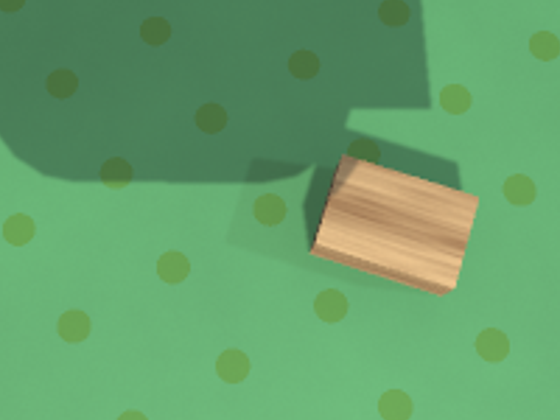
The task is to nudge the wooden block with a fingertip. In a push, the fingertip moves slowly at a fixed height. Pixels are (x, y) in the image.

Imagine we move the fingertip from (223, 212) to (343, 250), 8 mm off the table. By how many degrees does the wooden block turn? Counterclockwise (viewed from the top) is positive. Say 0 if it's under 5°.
24
